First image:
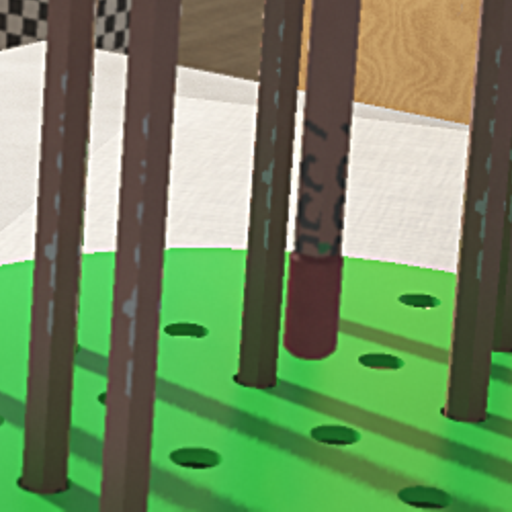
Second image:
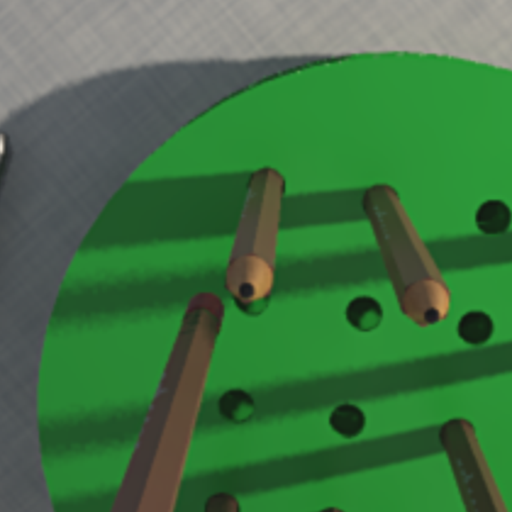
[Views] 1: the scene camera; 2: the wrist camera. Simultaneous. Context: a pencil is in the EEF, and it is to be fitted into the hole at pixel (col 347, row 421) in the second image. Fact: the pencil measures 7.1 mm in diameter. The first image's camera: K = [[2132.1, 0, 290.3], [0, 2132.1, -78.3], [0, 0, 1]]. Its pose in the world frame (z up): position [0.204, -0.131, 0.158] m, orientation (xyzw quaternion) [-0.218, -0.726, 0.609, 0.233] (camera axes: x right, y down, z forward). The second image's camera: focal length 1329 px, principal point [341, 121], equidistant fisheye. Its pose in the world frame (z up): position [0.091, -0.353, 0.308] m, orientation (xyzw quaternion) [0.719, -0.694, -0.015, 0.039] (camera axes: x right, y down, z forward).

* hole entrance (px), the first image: [335, 434]
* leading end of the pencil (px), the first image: [309, 353]
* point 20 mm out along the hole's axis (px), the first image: [345, 307]
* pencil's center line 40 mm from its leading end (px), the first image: [332, 53]
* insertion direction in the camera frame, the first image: [-0.07, 0.99, 0.15]
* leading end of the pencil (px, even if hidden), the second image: [206, 309]
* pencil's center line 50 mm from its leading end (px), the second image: [184, 379]
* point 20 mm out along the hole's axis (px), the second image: [350, 450]
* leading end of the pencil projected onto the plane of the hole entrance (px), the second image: [215, 281]
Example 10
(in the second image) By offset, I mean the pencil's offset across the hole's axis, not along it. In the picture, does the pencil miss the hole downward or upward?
It misses upward in the picture.
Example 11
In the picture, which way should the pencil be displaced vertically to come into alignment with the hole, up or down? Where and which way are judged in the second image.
Down
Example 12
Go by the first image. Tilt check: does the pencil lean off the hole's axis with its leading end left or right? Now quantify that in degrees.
0°
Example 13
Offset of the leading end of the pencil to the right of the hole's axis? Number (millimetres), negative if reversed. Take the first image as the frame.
-4.6
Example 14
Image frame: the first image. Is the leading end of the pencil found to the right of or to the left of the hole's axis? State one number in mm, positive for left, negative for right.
+4.6
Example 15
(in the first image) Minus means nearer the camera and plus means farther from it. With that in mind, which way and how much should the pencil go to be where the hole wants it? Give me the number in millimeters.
+41.3 mm
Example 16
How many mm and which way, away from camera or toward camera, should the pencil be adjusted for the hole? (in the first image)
41.3 mm away from the camera.
